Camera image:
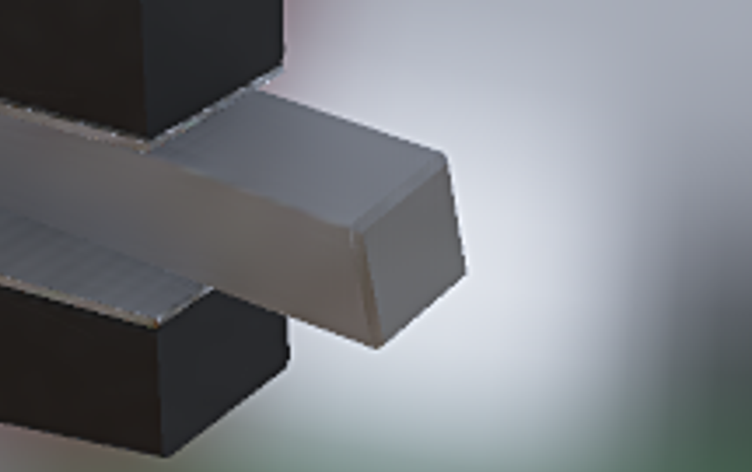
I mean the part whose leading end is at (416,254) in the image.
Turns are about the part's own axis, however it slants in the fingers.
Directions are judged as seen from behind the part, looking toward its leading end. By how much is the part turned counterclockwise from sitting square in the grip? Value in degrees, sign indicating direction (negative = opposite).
-13.4

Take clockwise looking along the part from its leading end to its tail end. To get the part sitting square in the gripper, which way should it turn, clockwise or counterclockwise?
Clockwise

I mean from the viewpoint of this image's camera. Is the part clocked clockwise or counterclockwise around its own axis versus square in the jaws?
Counterclockwise

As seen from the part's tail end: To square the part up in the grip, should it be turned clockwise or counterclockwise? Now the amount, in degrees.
13.4° counterclockwise
